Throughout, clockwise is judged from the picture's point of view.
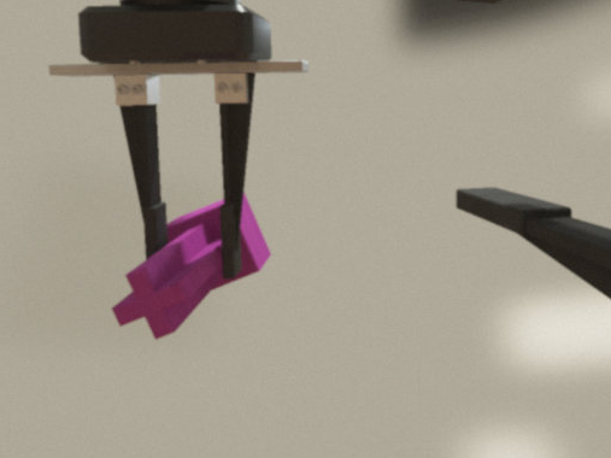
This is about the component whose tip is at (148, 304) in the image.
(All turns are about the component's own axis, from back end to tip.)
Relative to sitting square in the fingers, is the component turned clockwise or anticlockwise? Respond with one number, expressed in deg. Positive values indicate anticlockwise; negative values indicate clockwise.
20
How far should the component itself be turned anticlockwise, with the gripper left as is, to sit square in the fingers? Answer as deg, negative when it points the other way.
-20
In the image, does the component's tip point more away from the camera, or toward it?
Toward
